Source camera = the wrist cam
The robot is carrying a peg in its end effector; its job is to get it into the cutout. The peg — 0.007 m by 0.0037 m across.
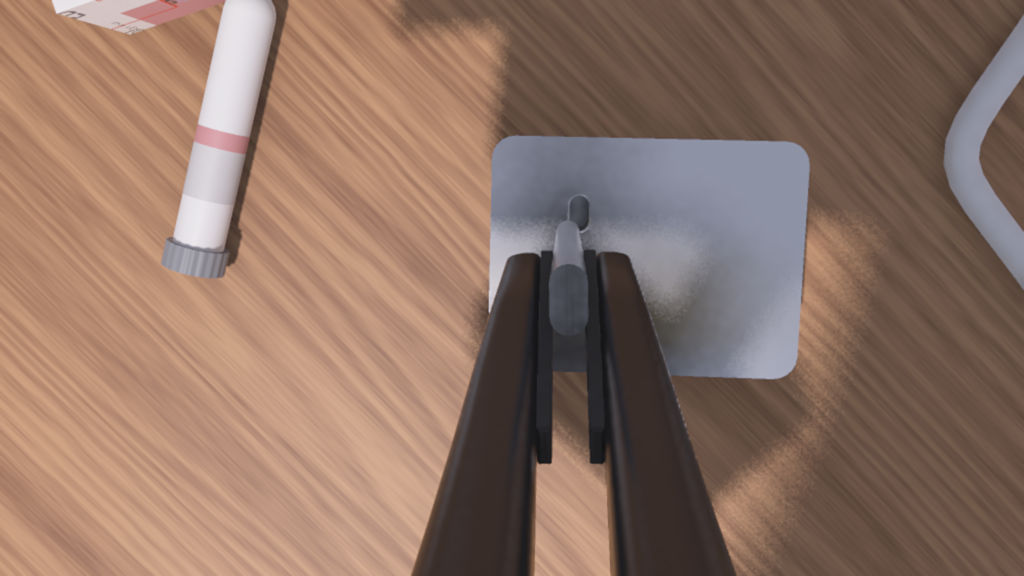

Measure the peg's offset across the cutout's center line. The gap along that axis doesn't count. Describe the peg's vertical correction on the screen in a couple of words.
Move it up

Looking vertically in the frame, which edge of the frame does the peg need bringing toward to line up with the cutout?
The top edge

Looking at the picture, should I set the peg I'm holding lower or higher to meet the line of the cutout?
higher

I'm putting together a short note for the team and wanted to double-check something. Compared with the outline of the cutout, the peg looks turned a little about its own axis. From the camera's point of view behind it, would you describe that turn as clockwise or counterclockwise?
Counterclockwise

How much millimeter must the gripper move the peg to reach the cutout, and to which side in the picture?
2.3 mm to the right

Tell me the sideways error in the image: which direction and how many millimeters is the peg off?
Left, 2.3 mm
